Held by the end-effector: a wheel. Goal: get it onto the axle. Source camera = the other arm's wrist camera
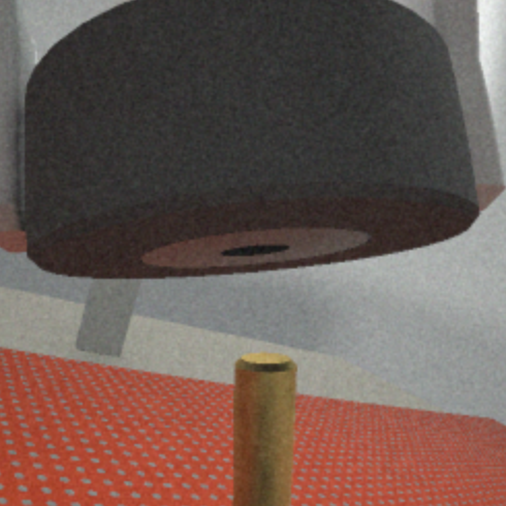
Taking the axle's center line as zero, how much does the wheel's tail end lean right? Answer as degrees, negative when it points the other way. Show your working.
Leading end at x=255, y=250
10 mm back along its center line: x=245, y=157
If it were straight, that would be at x=256, y=153
The difference has a component of 10.6 px left
At about 9.67 px/mm, that's 10.6 / 9.67 = 1.1 mm
Its tail end leans asin(1.1 / 10) = 6° that way, so its leading end points right
=> -6
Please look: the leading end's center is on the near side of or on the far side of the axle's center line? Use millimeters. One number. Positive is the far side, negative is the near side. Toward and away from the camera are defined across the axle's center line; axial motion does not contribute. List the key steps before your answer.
Leading end at x=255, y=250, axle at x=265, y=357
Gap along the axis ≈ 11.2 mm
Pushed straight on, it lands at x=253, y=358
Its miss has a component of 0.5 px to the near side
Scale that way ≈ 2.13 px/mm
Offset = 0.5 / 2.13 = 0.2 mm
=> -0.2
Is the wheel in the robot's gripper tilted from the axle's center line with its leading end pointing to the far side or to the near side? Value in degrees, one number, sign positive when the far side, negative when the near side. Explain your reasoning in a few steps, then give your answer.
If it were straight, the wheel would be seen about 88° from end-on
It's seen about 98° from end-on
Its tail end leans 98 - 88 = 10° to the far side, so its leading end points to the near side
=> -10
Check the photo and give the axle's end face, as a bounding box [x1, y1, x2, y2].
[241, 352, 290, 363]
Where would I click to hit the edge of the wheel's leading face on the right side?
x=464, y=235
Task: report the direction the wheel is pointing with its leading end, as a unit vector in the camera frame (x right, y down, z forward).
[0.09, 1.00, 0.01]
